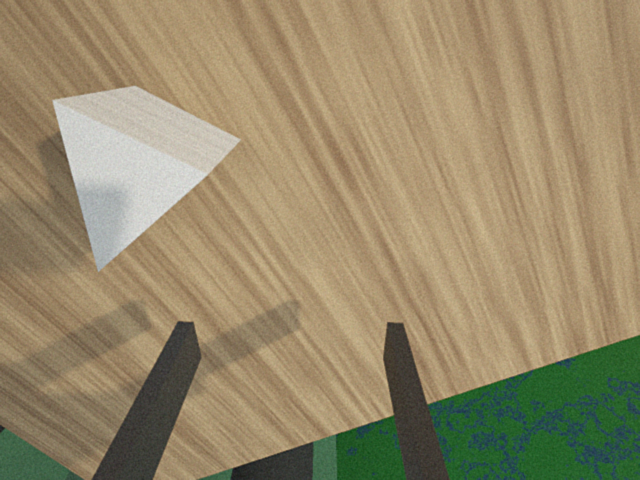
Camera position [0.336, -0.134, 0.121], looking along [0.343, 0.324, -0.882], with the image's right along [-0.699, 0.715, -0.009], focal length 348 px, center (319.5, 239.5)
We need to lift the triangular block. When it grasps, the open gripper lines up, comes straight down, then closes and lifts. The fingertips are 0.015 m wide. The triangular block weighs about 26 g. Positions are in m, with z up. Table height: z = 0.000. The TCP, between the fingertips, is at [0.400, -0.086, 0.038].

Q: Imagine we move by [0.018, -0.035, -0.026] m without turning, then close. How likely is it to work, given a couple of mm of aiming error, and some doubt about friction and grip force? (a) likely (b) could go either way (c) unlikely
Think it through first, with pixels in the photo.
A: Open fingertips: [115, 262] and [274, 263]
Their height above the table: 0.012 m
Way in: clear.
Between the pads: nothing. They close 0.006 m to the side of it.
Answer: c
